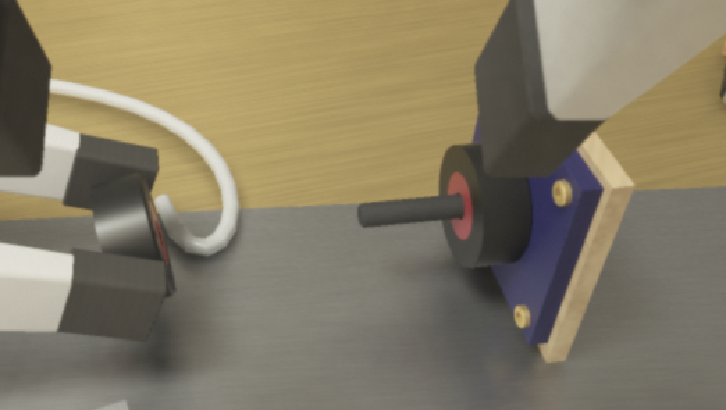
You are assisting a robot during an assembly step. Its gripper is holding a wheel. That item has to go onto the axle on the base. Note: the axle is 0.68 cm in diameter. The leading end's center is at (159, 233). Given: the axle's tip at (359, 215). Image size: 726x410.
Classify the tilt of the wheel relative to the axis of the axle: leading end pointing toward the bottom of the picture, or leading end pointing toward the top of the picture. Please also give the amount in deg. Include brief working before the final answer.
Leading end at (159, 233)
10 mm back along its center line: (122, 243)
If it were straight, that would be at (121, 236)
The difference has a component of 6.9 px toward the bottom of the picture
At about 3.79 px/mm, that's 6.9 / 3.79 = 1.8 mm
Its rear end leans asin(1.8 / 10) = 10° that way, so its leading end points toward the top of the picture
So: up, 10°

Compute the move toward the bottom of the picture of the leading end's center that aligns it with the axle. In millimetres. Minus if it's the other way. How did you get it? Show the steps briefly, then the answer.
Leading end at (159, 233), axle at (359, 215)
Gap along the axis ≈ 54.1 mm
Pushed straight on, it lands at (358, 214)
Its miss has a component of 1.6 px toward the top of the picture
Scale that way ≈ 3.68 px/mm
Offset = 1.6 / 3.68 = 0.4 mm
So: 0.4
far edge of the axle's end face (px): (357, 215)
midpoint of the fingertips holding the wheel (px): (152, 238)
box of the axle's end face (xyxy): [357, 206, 362, 225]
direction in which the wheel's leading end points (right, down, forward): [0.96, -0.27, 0.08]
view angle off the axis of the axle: 77°
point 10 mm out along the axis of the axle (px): (323, 219)
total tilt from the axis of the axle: 11°
